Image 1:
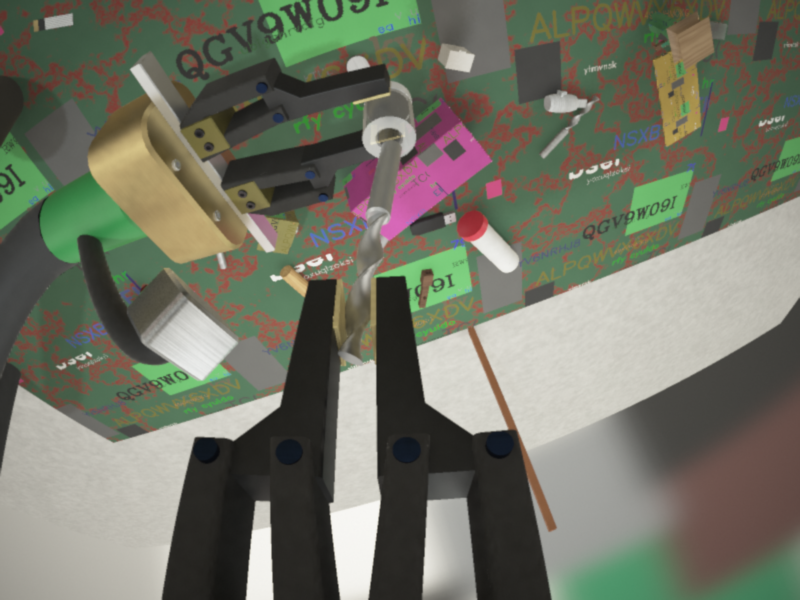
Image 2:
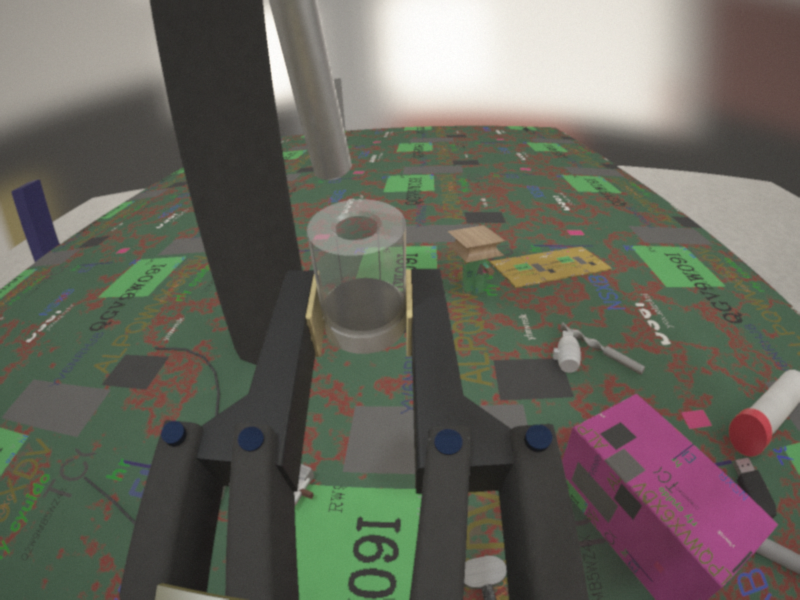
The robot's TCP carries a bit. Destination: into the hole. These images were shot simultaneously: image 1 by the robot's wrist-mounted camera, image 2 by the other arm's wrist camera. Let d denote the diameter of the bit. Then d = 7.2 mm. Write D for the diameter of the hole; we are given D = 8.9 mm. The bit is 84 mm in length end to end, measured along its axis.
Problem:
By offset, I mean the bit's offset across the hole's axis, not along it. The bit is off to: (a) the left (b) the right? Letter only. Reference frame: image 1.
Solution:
b

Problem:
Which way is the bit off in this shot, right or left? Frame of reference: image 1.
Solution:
It's off to the right.

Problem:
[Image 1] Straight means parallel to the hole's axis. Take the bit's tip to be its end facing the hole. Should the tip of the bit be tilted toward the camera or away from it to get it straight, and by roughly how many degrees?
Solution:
Toward the camera, 4°

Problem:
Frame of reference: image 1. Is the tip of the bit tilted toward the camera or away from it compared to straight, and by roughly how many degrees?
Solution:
Away from the camera, 4°

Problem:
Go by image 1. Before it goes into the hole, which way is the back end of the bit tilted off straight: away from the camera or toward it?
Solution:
The back end is tilted 4° toward the camera.

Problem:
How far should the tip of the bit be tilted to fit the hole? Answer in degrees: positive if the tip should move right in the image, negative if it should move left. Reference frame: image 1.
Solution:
-8°

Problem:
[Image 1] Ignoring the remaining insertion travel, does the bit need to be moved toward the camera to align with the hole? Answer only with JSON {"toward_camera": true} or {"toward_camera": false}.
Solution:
{"toward_camera": false}

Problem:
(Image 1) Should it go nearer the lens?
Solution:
No
